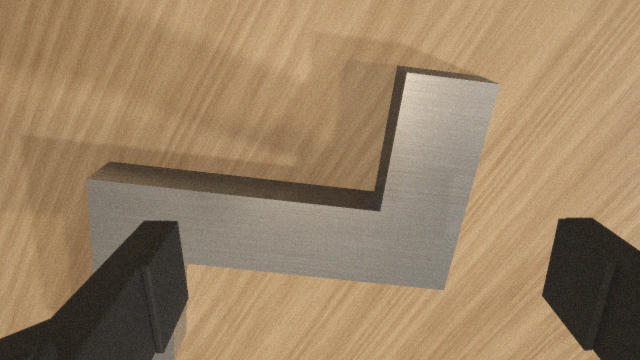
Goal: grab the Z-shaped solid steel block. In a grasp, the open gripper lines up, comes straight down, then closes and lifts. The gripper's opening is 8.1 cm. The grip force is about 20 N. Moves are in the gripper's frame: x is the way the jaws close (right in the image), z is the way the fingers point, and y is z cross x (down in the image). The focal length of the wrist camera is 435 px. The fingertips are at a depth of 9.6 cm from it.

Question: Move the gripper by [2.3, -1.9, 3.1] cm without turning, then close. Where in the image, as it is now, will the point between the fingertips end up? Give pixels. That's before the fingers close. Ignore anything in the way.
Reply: [440, 137]

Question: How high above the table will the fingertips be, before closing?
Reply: 0.6 cm

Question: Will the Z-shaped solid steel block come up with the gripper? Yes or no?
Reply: Yes
